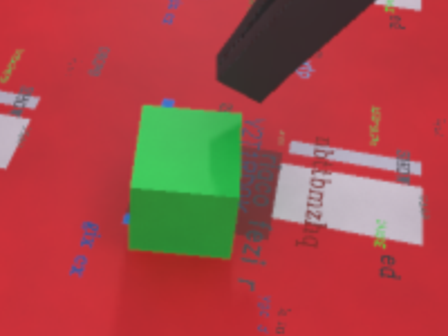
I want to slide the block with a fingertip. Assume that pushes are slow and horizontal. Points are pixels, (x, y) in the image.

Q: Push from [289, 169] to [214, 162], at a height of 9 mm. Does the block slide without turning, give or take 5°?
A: No
